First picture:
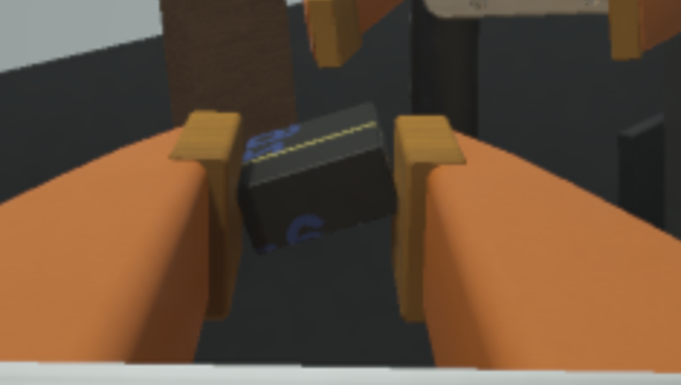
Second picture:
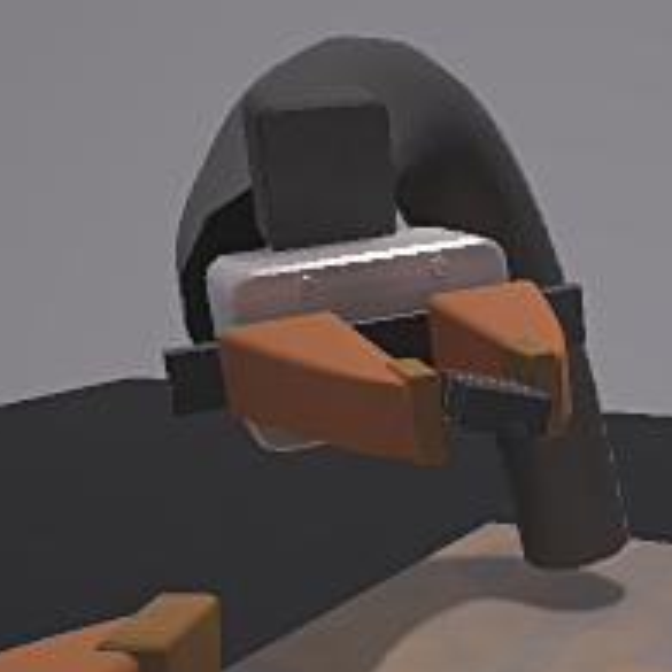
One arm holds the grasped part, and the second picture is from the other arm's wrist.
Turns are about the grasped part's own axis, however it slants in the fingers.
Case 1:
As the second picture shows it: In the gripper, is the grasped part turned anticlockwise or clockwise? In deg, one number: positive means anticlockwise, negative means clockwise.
-19

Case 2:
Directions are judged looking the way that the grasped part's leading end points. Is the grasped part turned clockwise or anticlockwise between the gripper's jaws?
Anticlockwise

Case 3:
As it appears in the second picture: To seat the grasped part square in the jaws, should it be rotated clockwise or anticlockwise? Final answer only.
Anticlockwise

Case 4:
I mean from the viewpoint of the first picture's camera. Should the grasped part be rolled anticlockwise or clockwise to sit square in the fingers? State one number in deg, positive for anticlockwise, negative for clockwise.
-19
